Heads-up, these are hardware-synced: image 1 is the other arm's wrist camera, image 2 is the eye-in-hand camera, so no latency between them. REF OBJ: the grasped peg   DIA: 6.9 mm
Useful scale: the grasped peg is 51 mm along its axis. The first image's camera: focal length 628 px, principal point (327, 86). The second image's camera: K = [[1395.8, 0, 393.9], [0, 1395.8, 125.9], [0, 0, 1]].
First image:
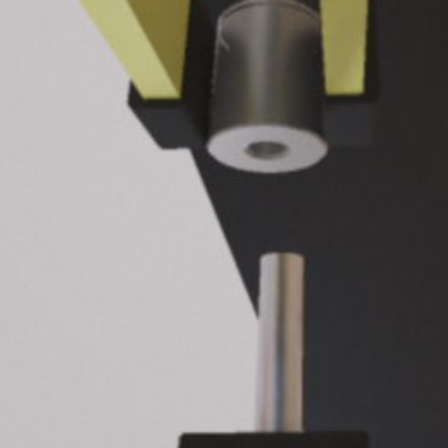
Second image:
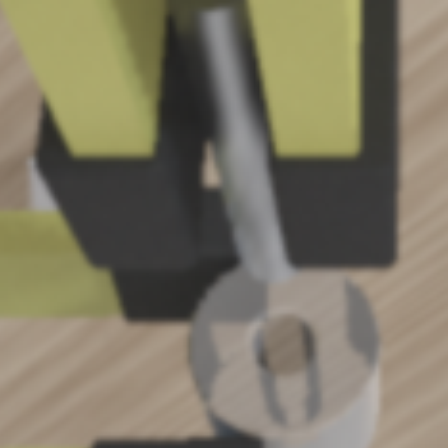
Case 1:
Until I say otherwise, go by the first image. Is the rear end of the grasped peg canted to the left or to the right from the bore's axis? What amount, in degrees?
0°

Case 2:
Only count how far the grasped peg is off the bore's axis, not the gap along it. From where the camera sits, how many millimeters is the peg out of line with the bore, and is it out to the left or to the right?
3.1 mm, to the right

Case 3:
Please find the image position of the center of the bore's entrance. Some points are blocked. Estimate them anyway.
(267, 150)

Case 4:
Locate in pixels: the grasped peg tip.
(282, 258)

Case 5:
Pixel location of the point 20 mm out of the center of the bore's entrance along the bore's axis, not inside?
(263, 262)

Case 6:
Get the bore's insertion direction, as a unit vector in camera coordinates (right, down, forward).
[-0.01, -0.87, 0.49]

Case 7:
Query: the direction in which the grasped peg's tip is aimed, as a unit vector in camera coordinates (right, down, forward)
[-0.01, -0.86, 0.51]

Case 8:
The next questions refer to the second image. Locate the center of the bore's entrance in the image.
(283, 341)

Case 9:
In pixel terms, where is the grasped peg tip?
(274, 250)

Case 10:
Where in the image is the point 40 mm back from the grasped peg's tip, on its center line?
(230, 50)

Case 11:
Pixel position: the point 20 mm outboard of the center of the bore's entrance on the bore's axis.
(273, 277)

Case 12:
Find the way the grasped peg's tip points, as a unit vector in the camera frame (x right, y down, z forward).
[0.01, 0.45, 0.89]

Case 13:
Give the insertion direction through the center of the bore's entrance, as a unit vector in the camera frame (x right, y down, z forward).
[-0.02, 0.46, 0.89]

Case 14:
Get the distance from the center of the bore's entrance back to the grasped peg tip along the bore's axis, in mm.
19.5 mm

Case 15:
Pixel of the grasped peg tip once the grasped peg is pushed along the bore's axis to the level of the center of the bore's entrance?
(284, 315)

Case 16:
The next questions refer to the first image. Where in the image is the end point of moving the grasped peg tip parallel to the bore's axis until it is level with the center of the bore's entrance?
(284, 150)

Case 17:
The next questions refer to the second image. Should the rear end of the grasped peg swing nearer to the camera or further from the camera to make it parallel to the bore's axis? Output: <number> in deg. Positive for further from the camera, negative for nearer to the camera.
0

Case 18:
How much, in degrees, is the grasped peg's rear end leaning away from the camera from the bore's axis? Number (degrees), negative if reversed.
0
